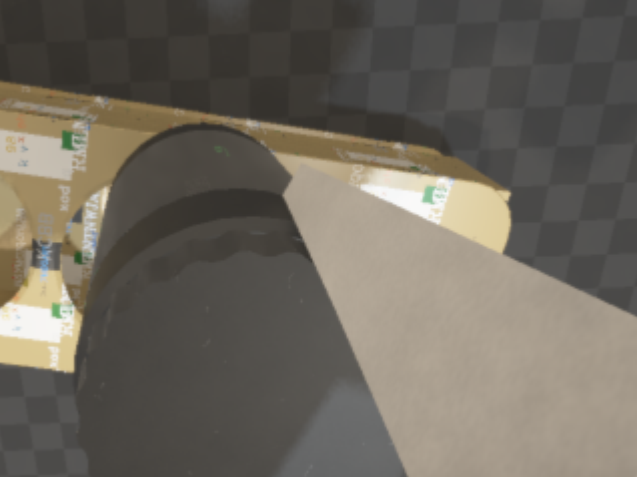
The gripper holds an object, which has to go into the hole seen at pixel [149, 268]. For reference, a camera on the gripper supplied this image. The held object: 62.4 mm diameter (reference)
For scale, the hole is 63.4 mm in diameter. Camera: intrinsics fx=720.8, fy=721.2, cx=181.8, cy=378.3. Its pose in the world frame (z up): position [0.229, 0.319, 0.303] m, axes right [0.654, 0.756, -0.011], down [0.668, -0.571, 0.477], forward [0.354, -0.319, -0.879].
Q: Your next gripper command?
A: Swing the object's back end 3° left, pivoting on its leading end. Move the object 16.0 mm left and 20.8 mm to the far side. Then slide it straight in.
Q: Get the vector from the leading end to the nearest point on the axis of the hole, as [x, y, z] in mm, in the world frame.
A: [3.4, -26.0, 0.0]
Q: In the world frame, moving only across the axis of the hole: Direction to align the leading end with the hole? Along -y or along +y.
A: -y
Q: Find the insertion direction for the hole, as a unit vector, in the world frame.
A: [0.00, 0.00, -1.00]
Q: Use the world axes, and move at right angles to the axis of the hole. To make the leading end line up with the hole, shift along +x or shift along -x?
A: +x
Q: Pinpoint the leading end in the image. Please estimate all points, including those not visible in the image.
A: (200, 221)
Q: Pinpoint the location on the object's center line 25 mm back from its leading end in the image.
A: (205, 243)
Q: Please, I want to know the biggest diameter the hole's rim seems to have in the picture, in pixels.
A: 180
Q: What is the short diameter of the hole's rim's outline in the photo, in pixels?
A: 170
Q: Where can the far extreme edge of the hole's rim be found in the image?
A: (145, 349)
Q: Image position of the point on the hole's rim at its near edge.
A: (154, 178)
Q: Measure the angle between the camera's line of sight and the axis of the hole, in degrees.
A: 20
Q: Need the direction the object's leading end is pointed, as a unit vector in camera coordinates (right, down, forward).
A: [-0.05, -0.45, 0.89]
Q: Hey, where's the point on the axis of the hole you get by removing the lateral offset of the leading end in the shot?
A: (148, 278)
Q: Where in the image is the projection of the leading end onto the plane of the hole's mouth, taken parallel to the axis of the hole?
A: (199, 214)
